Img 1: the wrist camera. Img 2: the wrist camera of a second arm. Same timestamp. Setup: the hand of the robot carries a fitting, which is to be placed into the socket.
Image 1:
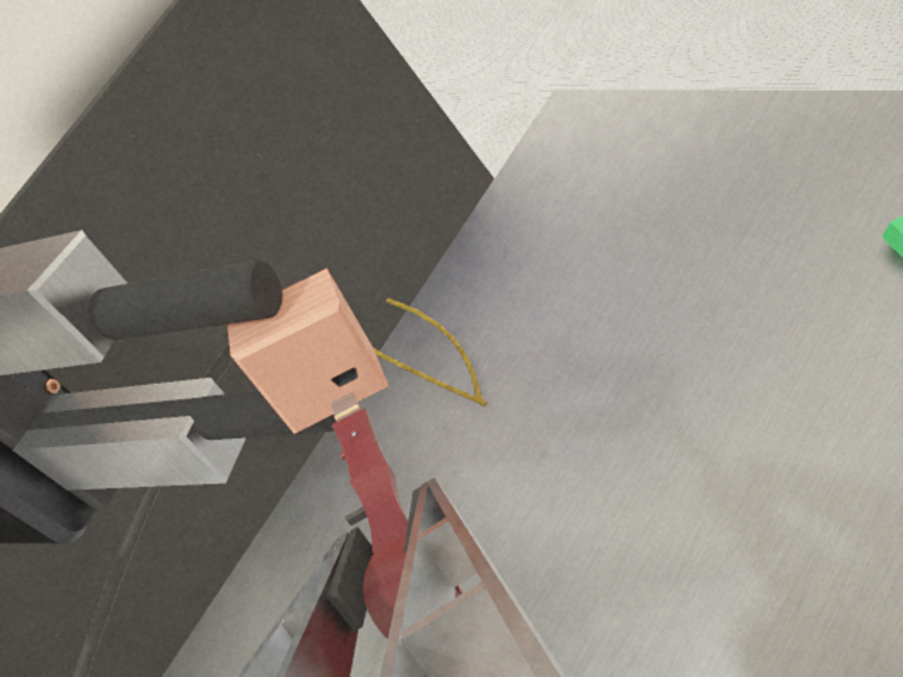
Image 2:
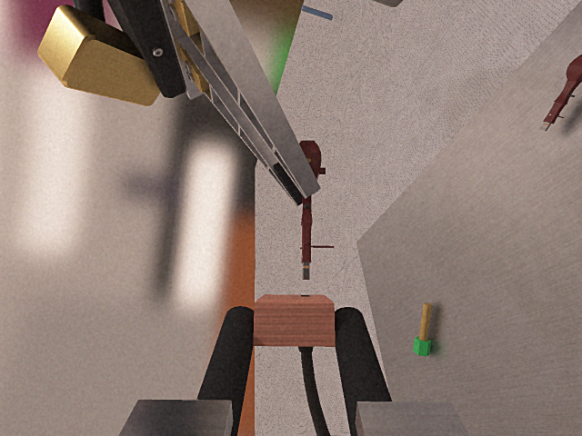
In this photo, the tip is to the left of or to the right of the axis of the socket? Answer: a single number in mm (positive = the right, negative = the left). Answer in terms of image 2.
0
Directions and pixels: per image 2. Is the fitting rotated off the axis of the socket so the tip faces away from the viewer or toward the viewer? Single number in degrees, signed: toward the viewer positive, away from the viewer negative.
2
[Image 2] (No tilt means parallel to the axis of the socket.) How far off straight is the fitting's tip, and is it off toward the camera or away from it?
2°, toward the camera
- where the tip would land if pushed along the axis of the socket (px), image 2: (305, 296)
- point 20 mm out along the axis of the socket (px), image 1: (364, 436)
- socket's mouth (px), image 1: (345, 377)
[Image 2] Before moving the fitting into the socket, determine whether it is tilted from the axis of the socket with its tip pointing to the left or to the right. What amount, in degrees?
left, 1°
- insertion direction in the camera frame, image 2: [-0.01, 0.98, -0.18]
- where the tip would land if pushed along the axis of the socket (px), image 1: (338, 382)
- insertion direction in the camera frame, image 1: [-0.33, -0.58, 0.75]
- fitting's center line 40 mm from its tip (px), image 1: (396, 543)
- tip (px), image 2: (305, 279)
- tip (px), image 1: (343, 400)
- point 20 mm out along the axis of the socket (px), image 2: (305, 248)
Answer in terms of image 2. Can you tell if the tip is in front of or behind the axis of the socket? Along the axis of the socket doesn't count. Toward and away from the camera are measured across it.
in front
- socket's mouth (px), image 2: (305, 295)
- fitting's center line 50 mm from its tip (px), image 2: (307, 167)
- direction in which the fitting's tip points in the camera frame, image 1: [-0.37, -0.57, 0.73]
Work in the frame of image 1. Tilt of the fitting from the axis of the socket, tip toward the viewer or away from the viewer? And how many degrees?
toward, 1°
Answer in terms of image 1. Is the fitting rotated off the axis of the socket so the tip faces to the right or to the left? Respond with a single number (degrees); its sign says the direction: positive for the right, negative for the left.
-2
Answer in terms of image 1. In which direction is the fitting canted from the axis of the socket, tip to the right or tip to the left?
left
